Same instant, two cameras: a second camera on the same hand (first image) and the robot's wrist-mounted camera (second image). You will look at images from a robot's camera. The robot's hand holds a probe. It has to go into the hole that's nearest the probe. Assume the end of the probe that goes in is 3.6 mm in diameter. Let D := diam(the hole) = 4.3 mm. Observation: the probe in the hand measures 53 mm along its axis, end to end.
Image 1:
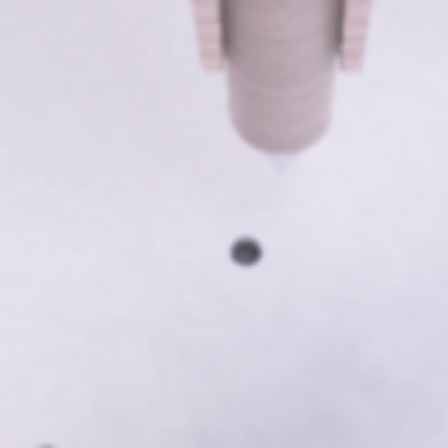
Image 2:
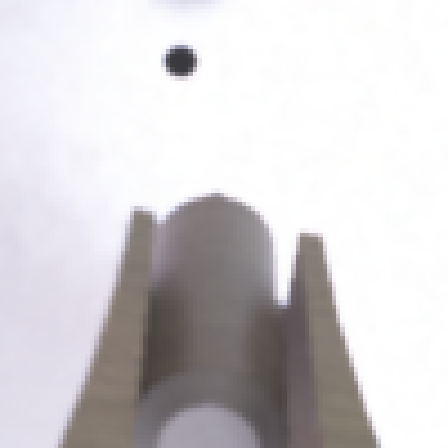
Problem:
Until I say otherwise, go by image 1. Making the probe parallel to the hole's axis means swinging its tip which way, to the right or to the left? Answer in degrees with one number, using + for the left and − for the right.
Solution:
-0.9

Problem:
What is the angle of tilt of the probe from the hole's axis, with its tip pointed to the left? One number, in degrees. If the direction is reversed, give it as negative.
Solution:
0.9

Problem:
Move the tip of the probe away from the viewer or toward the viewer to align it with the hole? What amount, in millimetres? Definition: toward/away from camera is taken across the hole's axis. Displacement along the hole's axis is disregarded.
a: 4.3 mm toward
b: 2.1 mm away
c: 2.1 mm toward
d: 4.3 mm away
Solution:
d

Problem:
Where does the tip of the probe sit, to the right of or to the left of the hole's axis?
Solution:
Right

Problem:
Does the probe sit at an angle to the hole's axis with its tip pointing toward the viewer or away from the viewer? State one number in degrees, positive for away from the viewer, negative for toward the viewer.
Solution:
1.9

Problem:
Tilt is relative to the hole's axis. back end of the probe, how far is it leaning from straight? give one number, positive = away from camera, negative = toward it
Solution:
-1.9°
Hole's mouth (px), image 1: [245, 251]
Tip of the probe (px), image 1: [281, 173]
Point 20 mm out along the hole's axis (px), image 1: [239, 180]
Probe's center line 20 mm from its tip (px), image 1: [281, 88]
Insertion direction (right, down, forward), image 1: [0.02, 0.53, 0.85]
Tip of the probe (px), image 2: [216, 189]
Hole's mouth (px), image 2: [180, 62]
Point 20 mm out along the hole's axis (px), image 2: [172, 112]
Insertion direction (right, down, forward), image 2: [0.05, -0.36, 0.93]
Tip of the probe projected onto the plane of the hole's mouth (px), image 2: [222, 104]
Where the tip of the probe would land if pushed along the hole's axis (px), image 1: [285, 280]
